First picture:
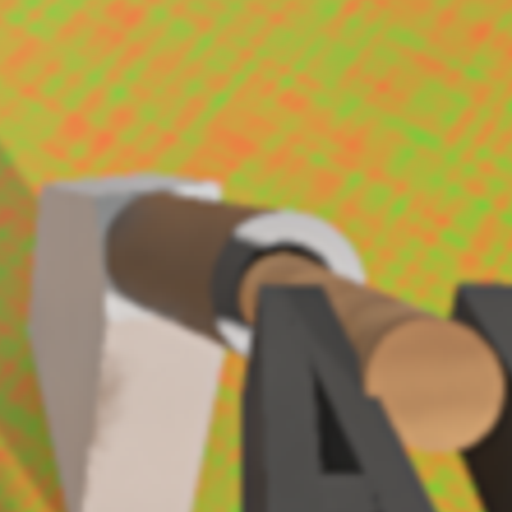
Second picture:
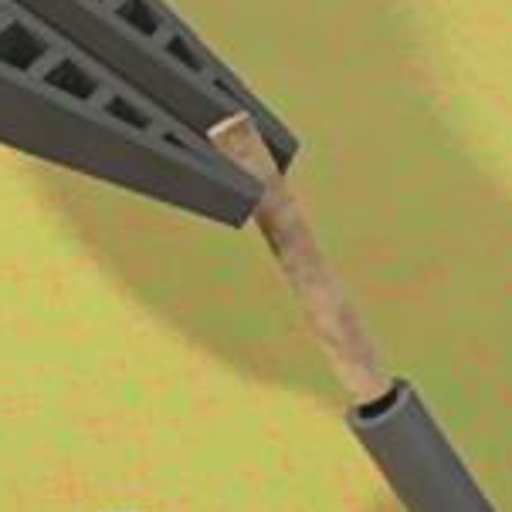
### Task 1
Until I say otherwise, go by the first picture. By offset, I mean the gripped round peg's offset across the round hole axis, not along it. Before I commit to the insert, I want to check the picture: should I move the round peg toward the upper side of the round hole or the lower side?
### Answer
Move it toward the upper side in the picture.

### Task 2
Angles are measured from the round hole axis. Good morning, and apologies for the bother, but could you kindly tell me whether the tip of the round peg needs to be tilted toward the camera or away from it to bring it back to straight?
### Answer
Toward
